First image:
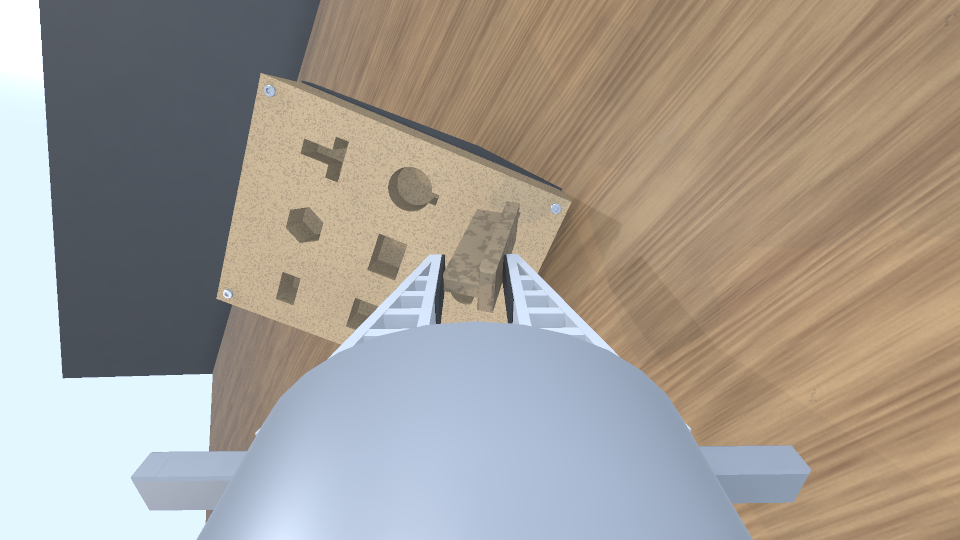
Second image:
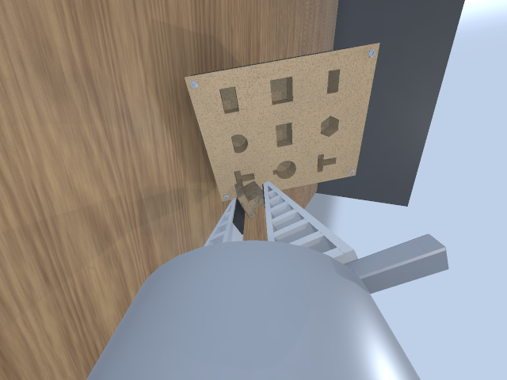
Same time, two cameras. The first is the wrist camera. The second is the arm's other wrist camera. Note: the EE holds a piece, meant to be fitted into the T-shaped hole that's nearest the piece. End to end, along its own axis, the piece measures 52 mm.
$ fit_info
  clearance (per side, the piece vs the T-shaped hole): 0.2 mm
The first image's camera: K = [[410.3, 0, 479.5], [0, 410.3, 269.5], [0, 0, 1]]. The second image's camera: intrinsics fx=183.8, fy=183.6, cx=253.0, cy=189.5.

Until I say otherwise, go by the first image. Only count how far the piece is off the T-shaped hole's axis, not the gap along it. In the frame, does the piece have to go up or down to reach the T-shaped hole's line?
It has to go down in the frame.
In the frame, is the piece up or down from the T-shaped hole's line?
It's up from the line in the frame.
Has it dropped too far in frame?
No
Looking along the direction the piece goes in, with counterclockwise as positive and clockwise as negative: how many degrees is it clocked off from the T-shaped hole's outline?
17°
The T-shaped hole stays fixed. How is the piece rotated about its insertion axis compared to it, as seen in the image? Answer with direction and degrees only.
counterclockwise 17 degrees
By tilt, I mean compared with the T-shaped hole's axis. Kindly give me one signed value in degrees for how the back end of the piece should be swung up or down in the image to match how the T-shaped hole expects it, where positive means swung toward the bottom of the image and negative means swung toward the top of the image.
-16°
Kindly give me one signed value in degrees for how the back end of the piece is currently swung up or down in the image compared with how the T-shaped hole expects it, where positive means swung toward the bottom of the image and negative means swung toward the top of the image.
+16°
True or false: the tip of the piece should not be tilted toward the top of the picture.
True
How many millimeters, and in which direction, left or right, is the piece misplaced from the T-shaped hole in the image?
1.5 mm, right
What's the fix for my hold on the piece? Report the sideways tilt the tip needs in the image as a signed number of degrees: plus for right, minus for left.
-11°
